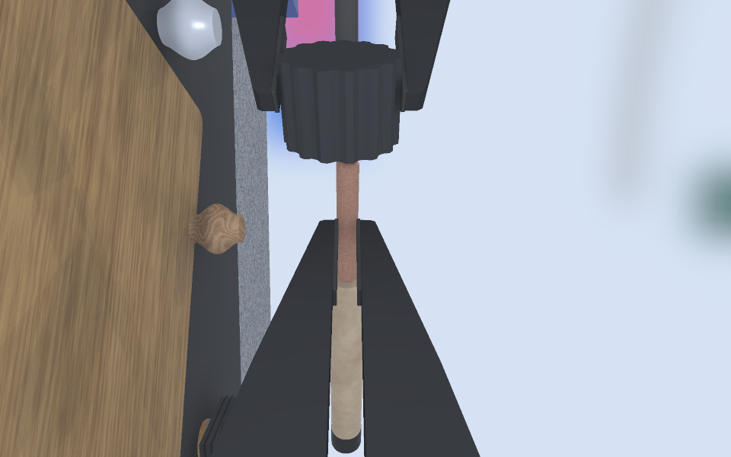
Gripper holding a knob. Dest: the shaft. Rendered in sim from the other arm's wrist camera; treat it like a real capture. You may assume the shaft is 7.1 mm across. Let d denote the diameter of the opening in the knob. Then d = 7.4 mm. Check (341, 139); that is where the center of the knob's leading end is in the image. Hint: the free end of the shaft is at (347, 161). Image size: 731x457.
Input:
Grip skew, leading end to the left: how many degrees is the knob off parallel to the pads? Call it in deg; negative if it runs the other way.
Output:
0

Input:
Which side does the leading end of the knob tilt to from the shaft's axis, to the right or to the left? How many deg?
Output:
right, 1°
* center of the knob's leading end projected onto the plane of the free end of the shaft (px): (341, 174)
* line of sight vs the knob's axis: 67°

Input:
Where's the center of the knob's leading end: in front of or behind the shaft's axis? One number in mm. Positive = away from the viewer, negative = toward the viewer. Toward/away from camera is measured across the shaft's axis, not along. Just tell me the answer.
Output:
-8.9

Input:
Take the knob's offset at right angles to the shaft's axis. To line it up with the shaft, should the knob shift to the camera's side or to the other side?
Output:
the other side

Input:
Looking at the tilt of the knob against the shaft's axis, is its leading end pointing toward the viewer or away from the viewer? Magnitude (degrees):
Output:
0°
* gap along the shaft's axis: 10.9 mm
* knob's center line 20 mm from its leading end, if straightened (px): (341, 65)
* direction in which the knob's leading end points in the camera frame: [0.00, 0.83, 0.55]
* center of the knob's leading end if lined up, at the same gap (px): (347, 127)
